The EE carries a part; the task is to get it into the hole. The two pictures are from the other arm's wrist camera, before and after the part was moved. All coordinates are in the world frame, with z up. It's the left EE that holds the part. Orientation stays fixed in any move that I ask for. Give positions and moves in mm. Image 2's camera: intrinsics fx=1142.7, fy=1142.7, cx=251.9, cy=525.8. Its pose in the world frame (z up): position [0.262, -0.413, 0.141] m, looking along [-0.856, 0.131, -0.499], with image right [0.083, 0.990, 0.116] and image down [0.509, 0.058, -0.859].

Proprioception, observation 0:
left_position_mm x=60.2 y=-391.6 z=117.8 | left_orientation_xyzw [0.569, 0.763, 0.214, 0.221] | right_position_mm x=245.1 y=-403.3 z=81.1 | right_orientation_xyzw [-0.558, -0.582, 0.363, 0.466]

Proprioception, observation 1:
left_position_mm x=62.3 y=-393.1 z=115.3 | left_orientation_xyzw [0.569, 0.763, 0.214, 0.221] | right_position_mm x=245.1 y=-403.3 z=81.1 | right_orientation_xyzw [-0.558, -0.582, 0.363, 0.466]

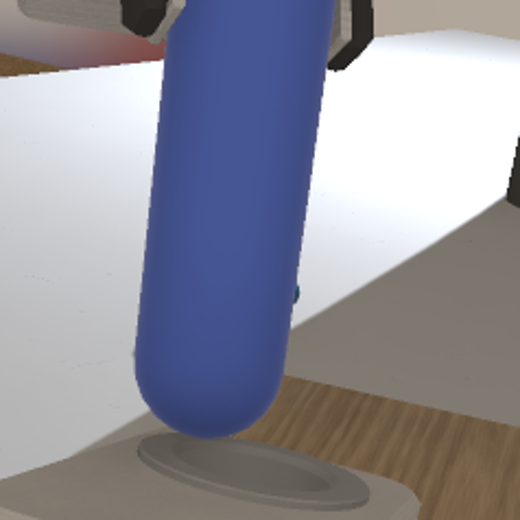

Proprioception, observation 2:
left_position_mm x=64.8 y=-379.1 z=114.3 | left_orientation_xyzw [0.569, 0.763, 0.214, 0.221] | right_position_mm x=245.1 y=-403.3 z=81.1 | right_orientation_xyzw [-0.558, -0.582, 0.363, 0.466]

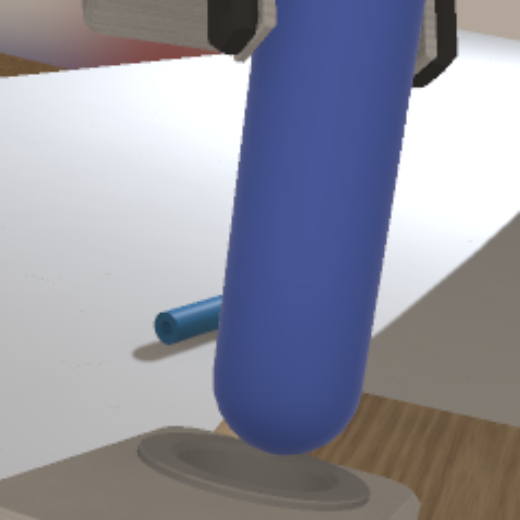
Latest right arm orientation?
[-0.558, -0.582, 0.363, 0.466]

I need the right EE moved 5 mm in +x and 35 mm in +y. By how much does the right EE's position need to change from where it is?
x=5.0 y=35.0 z=0.0
